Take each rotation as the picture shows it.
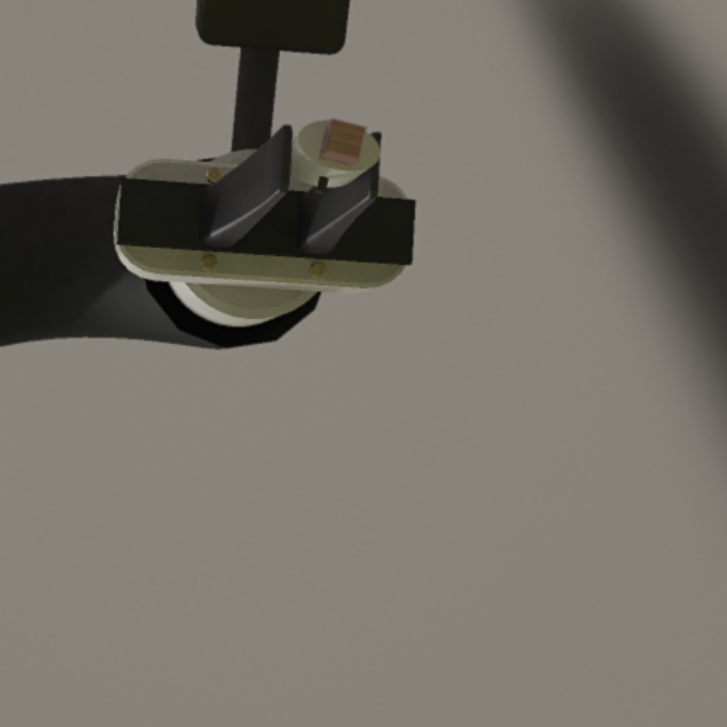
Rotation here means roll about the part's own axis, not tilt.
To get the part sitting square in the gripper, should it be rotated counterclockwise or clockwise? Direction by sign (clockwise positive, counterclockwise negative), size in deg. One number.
-9
